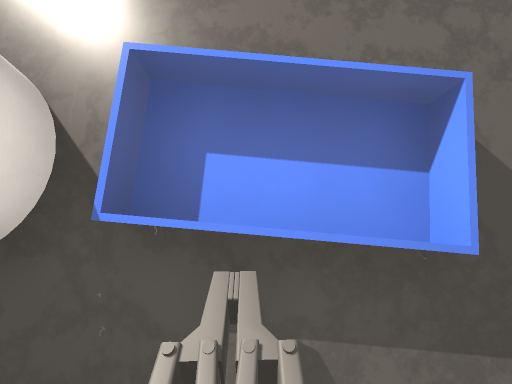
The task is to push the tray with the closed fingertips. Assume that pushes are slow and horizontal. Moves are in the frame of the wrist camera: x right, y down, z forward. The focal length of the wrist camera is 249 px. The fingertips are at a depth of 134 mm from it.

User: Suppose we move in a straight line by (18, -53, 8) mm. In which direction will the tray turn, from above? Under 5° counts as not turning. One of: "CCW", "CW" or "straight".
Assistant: straight

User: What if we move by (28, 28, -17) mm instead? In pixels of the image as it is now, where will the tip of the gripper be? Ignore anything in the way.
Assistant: (293, 358)

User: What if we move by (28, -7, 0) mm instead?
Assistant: (288, 270)

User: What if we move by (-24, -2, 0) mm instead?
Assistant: (190, 280)

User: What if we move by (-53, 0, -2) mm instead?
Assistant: (134, 286)

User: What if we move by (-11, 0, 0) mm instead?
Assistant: (215, 284)

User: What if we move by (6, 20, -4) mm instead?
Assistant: (247, 326)
